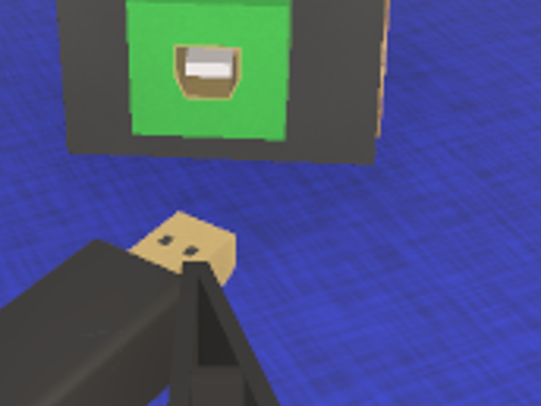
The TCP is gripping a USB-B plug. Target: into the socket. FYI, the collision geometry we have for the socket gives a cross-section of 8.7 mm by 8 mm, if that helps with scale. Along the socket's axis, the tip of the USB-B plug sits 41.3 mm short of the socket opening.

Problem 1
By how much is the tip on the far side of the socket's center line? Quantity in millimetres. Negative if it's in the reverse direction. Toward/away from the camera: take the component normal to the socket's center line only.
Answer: -0.8

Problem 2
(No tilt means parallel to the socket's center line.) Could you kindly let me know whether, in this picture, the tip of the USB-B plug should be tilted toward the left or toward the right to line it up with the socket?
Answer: The tip should be tilted toward the left.

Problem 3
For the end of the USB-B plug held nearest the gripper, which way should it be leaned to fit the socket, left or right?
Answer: right
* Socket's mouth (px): [207, 72]
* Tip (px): [208, 247]
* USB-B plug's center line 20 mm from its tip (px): [98, 338]
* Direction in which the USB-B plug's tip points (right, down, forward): [0.57, -0.44, 0.69]
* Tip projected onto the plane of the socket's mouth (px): [232, 71]
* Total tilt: 31°
